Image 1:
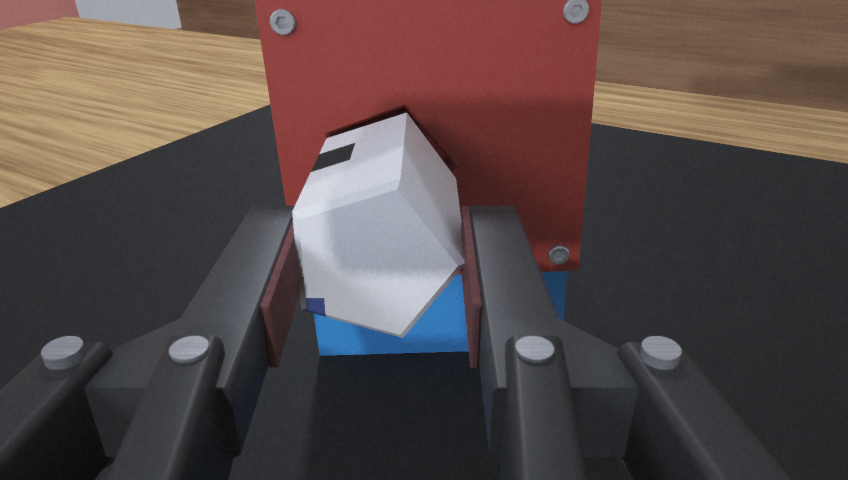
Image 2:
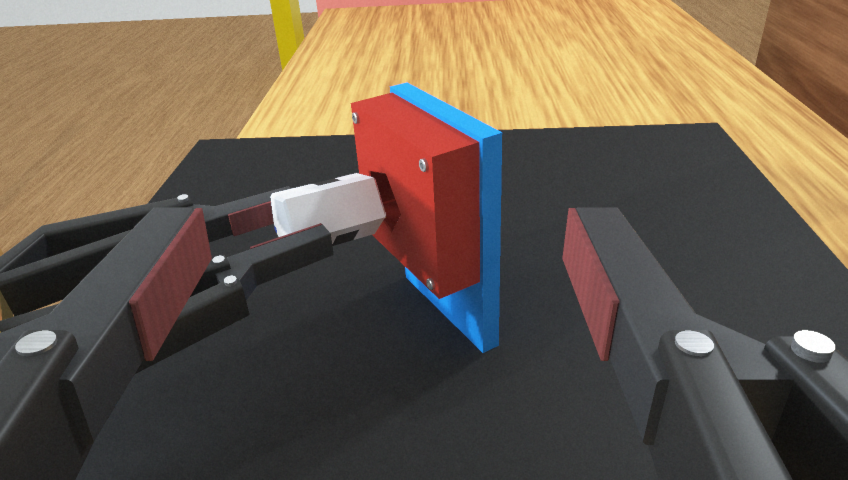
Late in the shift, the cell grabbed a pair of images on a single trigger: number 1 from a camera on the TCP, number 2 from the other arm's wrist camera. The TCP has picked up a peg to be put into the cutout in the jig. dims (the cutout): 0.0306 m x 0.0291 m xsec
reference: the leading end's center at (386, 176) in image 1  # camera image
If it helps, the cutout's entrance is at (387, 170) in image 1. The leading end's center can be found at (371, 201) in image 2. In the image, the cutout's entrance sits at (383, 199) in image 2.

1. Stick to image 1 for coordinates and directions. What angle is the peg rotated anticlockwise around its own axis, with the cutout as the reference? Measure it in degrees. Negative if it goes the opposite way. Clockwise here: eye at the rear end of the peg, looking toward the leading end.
-2
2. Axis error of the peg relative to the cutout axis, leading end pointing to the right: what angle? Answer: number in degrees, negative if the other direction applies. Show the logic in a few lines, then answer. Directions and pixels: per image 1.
Leading end at (386, 176)
30 mm back along its center line: (377, 230)
If it were straight, that would be at (378, 240)
The difference has a component of 1.7 px to the left
At about 5.35 px/mm, that's 1.7 / 5.35 = 0.3 mm
Its rear end leans asin(0.3 / 30) = 1° that way, so its leading end points to the right
Answer: +1
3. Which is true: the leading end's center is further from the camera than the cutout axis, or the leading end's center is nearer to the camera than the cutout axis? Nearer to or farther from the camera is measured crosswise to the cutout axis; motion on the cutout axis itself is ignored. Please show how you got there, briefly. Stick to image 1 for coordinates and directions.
Image 1: leading end at (386, 176), cutout at (387, 170)
Image 2: leading end at (371, 201), cutout at (383, 199)
Let g be the gap along the axis, d the offset away from image 1's camera, and s the offset to the right in image 1
s ≈ -0.2 mm
In image 1 it looks 1.3 mm out along the axis: 0.4 g + 0.92 d = 1.3
In image 2 it looks 5.6 mm out along the axis: 0.93 g + 0.25 d - 0.28 s = 5.6
Solving: g = 6.3 mm, d = -1.3 mm
Answer: nearer
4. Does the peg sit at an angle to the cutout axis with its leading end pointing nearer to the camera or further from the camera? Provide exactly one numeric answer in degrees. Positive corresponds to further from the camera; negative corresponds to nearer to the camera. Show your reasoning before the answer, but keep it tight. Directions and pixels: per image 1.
If it were straight, the peg would be seen about 24° from end-on
It's seen about 20° from end-on
Its rear end leans 24 - 20 = 4° nearer to the camera, so its leading end points further from the camera
Answer: +4
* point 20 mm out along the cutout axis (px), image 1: (383, 208)
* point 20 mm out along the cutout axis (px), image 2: (345, 212)
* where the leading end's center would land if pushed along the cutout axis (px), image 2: (383, 197)
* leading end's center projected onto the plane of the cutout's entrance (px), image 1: (387, 165)
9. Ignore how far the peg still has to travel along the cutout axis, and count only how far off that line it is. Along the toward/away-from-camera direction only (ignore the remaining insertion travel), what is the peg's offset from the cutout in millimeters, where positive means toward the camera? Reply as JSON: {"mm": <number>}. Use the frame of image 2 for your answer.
{"mm": 0.7}
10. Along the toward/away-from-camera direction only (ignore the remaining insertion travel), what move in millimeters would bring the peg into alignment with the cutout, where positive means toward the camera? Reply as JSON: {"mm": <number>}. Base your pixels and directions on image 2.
{"mm": -0.7}
